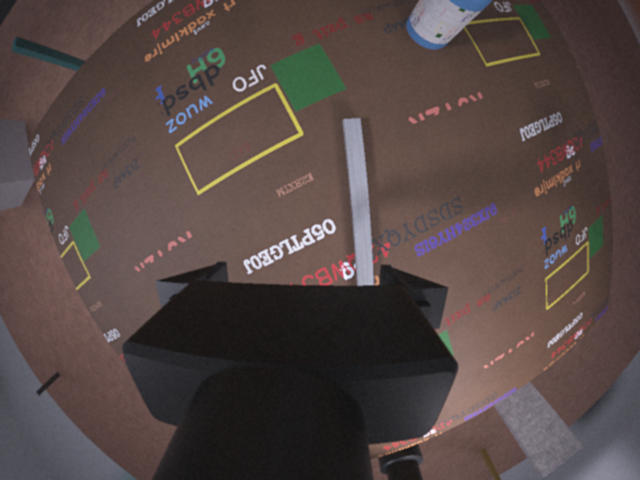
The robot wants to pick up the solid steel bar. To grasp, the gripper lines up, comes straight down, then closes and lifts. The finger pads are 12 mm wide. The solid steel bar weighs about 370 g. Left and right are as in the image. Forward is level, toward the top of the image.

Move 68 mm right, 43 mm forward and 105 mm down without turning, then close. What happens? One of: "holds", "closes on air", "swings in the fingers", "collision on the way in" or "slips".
holds

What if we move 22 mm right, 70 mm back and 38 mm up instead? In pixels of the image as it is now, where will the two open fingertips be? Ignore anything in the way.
(261, 399) and (413, 396)

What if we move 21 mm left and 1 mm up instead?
(198, 272) and (346, 277)

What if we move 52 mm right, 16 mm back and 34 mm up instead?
(308, 326) and (473, 318)

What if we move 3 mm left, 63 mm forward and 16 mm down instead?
(225, 172) and (373, 172)

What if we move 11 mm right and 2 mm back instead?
(244, 276) and (395, 278)

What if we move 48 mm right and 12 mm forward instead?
(303, 255) and (450, 256)

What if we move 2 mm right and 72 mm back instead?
(244, 361) and (372, 364)

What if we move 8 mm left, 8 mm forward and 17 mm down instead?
(223, 254) and (362, 256)
